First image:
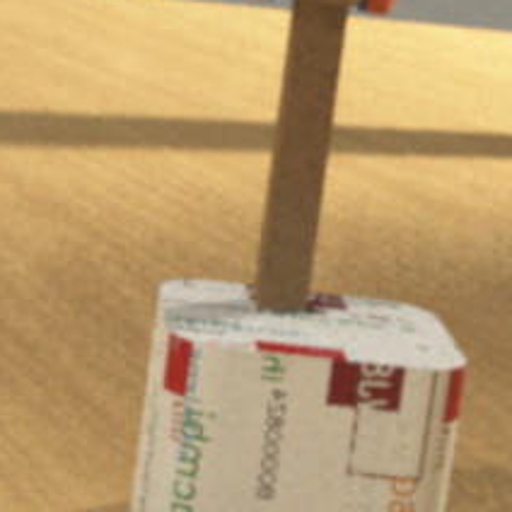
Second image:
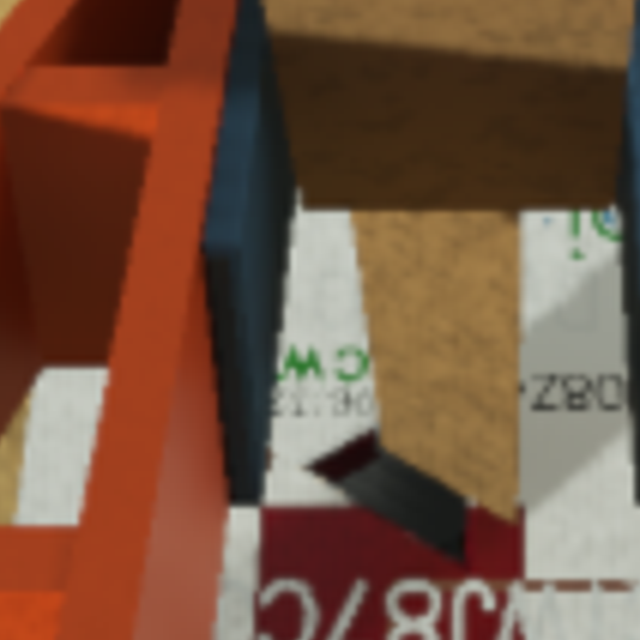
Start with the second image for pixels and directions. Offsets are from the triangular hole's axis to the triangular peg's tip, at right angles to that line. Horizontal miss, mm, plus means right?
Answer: 4.1 mm
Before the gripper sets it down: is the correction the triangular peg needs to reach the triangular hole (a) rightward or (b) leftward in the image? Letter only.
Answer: b
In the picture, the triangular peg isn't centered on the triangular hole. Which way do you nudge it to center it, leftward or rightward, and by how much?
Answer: Leftward, 4.1 mm
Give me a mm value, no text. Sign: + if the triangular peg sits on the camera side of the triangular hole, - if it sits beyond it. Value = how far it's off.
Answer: -0.8
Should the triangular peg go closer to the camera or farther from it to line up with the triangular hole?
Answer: Closer
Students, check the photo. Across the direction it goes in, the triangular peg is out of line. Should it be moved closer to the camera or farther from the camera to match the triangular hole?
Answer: Closer
